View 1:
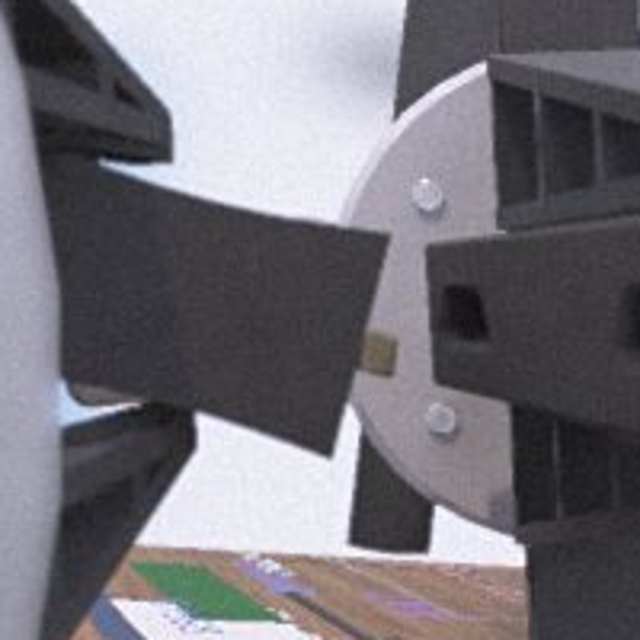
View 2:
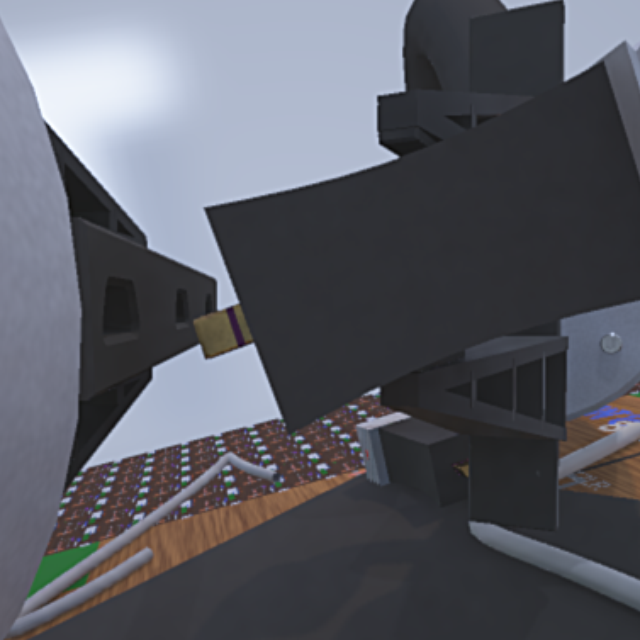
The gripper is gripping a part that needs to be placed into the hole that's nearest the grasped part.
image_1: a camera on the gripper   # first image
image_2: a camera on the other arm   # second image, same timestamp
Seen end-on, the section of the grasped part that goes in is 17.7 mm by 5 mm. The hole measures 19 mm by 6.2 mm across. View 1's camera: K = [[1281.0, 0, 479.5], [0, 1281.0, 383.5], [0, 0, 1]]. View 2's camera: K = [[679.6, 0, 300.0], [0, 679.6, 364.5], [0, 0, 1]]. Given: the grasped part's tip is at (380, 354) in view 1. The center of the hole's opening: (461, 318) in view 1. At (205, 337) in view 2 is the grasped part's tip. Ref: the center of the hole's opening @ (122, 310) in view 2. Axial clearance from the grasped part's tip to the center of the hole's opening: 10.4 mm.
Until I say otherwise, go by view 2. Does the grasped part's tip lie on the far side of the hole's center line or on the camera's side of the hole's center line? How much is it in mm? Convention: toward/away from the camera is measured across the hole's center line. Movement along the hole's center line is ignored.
0.3 mm to the camera's side
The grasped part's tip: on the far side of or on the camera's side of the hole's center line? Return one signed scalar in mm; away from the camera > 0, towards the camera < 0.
-0.3
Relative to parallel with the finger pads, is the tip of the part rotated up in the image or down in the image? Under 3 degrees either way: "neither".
Down
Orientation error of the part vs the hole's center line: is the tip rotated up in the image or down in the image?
Down
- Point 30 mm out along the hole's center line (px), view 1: (213, 336)
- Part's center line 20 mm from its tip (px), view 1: (217, 311)
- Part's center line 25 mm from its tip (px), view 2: (389, 269)
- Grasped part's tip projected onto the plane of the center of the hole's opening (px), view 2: (123, 339)
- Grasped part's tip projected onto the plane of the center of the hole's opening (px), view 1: (462, 348)
